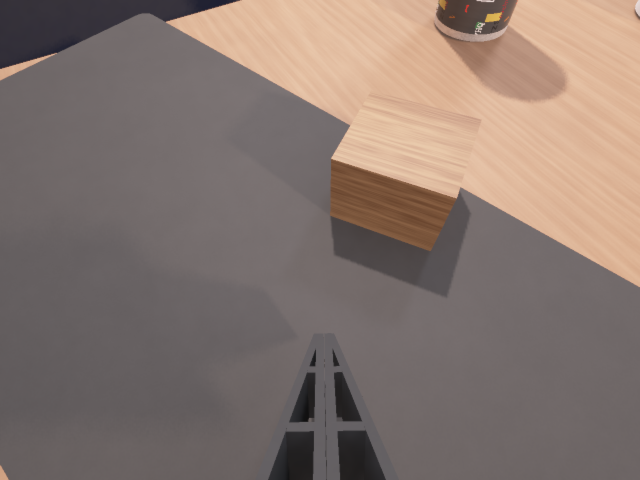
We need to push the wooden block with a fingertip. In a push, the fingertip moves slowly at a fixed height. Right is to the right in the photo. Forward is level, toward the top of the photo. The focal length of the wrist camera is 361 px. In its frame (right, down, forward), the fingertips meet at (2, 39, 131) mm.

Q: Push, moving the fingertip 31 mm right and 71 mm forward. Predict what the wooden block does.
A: It slides along with almost no turn.

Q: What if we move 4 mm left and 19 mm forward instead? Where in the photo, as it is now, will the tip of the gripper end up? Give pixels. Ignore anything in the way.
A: (312, 299)

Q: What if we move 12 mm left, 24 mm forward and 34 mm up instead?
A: (285, 243)

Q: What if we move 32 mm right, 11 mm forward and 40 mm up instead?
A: (437, 270)

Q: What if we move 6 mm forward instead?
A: (324, 331)
